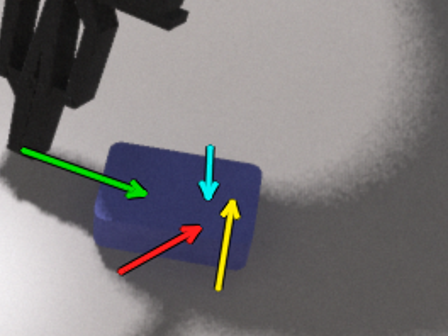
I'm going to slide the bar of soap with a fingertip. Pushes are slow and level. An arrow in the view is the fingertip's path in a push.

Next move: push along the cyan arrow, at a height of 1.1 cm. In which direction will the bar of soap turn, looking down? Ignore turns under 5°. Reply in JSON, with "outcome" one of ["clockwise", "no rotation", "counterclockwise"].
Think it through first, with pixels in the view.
The push goes from [210, 147] to [208, 197].
In the view, it goes mostly down.
The center of mass is at [177, 205].
The push's line passes right of the center of mass.
Pushing down, right of the center of mass, turns it clockwise.
Answer: {"outcome": "clockwise"}
